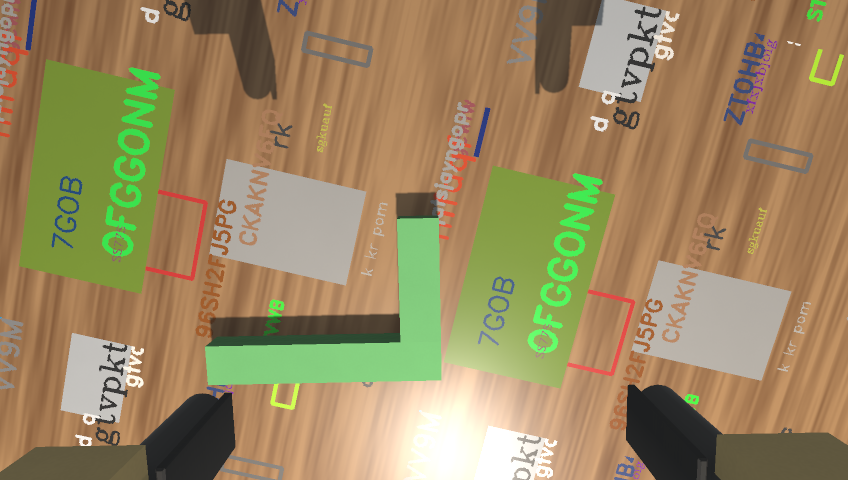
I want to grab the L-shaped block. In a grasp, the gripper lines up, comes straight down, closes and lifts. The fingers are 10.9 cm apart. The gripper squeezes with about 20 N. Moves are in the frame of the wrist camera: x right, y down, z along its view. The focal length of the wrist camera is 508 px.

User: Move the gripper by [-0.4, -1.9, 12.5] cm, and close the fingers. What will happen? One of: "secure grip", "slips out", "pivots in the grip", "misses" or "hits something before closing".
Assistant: secure grip

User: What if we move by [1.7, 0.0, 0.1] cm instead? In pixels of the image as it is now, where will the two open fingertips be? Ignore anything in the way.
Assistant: [295, 417] and [684, 410]
